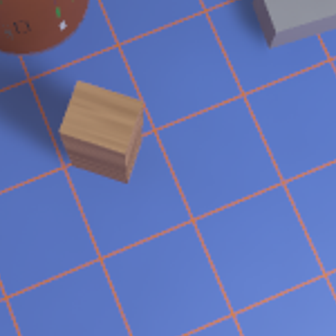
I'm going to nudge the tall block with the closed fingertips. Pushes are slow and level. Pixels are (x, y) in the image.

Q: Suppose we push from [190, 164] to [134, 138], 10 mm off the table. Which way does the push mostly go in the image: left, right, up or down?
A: left

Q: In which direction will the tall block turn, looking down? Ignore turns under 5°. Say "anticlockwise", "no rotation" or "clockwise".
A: anticlockwise
